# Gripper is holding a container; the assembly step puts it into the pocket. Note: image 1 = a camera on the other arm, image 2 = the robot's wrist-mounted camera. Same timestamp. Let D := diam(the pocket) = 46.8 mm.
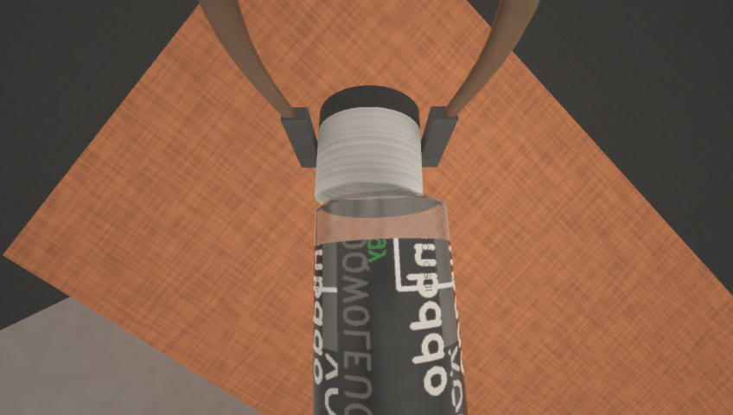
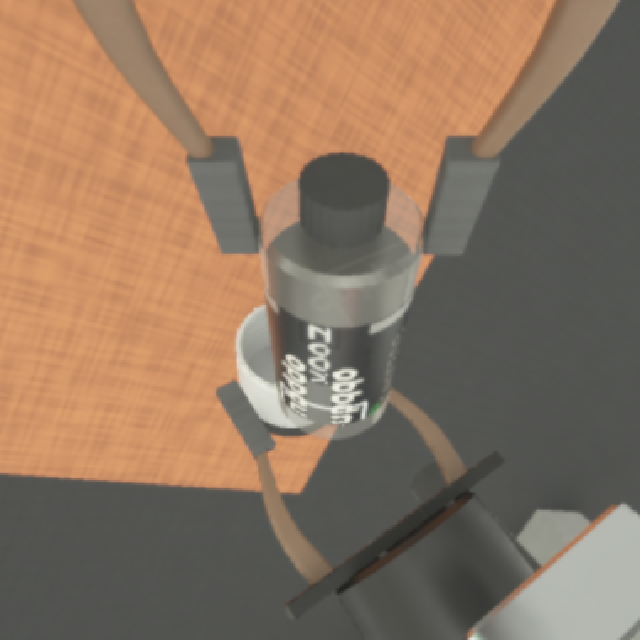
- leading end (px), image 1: (379, 207)
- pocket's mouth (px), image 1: (368, 200)
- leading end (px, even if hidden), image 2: (332, 389)
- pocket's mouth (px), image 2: (293, 342)
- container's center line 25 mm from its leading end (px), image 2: (334, 353)
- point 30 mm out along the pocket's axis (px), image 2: (295, 299)
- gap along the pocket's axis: 12.2 mm
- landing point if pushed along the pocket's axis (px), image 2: (330, 404)
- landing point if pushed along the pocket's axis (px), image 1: (379, 173)

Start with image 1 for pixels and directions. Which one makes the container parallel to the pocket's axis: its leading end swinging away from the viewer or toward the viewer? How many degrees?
2° away

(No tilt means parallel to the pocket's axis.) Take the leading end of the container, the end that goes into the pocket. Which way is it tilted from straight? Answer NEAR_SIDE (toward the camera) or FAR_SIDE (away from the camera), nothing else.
NEAR_SIDE

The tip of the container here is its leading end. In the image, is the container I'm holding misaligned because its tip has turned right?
No

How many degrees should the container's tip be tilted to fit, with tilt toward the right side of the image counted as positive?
3°

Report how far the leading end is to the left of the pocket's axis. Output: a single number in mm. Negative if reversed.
-4.3

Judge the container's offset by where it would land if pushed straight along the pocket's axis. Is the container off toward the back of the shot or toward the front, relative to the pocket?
Toward the front

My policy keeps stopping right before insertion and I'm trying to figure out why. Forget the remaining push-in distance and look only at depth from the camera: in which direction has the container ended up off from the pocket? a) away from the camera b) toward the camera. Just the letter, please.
b

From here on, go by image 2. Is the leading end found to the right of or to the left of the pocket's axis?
right

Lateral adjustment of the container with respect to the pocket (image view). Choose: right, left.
Left
